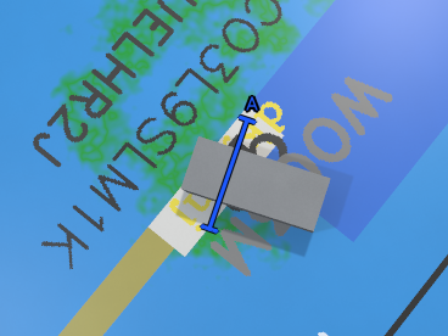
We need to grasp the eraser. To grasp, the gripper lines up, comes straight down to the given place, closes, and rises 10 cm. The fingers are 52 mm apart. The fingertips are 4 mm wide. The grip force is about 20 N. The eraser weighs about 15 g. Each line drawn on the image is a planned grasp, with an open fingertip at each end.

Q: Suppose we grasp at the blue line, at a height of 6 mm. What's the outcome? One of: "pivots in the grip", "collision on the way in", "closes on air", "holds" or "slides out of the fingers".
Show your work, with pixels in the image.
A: Open fingertips: (209, 228) and (247, 119)
Way in: clear.
The fingers overlap it by 7 mm from their tips.
Width at the pads: 23 mm
Once gripped, the pads press on it head-on.
Weight: about 15 g
Center of mass: (257, 185), 14 mm horizontally from the middle of where it's gripped
The pads can hold that.
Answer: holds
